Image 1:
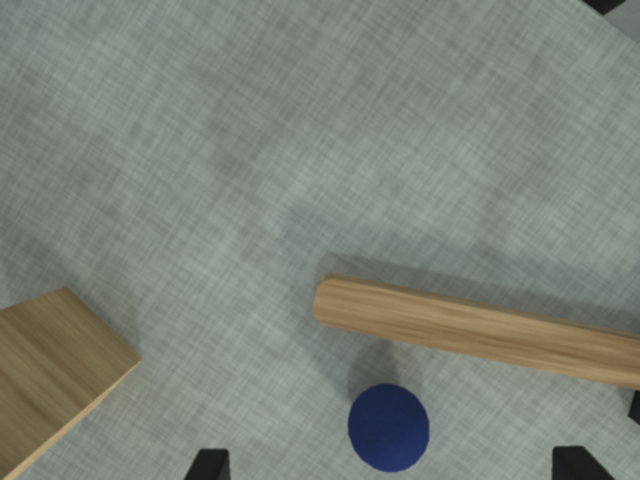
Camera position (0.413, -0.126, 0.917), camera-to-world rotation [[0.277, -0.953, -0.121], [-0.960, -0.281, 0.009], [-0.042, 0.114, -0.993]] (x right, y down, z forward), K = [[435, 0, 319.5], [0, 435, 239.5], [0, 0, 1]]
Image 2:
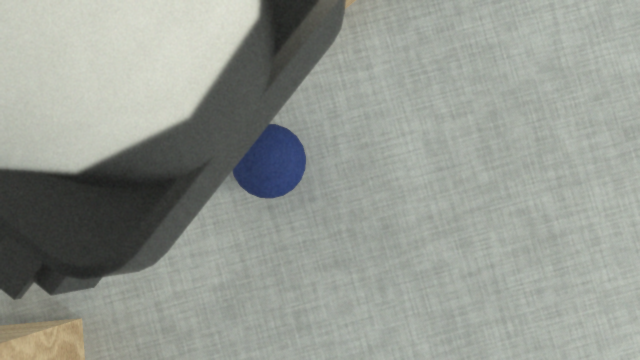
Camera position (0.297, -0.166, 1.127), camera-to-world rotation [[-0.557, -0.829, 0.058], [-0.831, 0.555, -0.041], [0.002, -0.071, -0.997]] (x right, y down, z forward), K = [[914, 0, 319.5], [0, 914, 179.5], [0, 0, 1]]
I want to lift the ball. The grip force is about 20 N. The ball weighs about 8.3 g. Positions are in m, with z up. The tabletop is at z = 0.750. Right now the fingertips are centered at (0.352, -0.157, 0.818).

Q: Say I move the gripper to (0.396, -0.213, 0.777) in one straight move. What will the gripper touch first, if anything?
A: Nothing
